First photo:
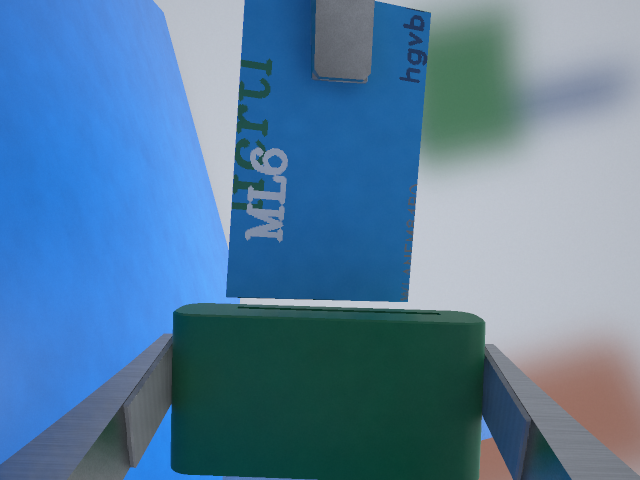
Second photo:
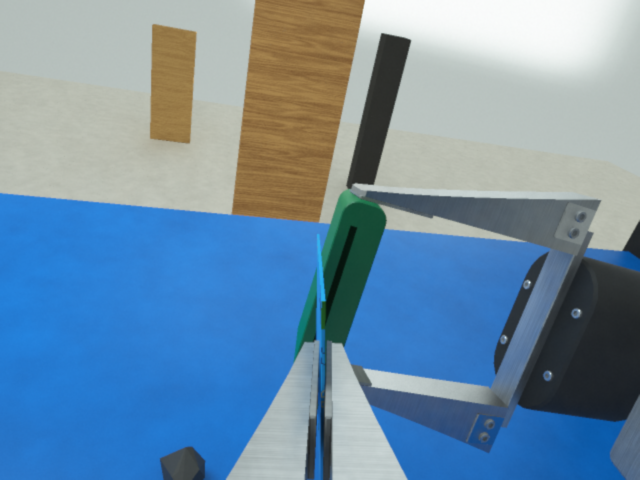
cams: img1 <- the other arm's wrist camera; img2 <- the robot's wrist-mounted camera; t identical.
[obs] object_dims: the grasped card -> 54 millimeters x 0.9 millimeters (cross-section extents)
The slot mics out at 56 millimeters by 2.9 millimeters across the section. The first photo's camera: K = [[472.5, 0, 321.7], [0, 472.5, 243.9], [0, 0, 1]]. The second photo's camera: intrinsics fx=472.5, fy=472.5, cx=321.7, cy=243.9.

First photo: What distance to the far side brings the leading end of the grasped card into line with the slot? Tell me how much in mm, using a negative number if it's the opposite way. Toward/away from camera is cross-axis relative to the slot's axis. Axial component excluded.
-5.1
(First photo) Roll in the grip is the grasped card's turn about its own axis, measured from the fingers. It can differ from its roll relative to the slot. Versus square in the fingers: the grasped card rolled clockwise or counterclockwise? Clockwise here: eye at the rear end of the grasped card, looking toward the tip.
counterclockwise
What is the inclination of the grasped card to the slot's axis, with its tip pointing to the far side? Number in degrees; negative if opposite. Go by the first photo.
0.5
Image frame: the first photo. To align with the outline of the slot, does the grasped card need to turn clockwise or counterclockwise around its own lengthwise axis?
clockwise
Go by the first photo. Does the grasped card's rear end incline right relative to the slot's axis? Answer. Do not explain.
yes
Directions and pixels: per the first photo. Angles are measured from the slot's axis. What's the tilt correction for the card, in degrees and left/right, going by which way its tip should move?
2.5° right
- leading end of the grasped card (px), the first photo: (321, 299)
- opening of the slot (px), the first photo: (338, 310)
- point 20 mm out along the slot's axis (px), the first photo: (340, 238)
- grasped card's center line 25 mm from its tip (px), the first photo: (327, 212)
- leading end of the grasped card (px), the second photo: (317, 299)
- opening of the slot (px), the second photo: (333, 290)
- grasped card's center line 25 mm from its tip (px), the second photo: (318, 320)
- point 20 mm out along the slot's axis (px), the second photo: (334, 307)
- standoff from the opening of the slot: 2.1 mm
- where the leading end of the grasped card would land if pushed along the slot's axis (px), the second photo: (317, 297)
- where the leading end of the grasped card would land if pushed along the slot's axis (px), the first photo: (321, 307)
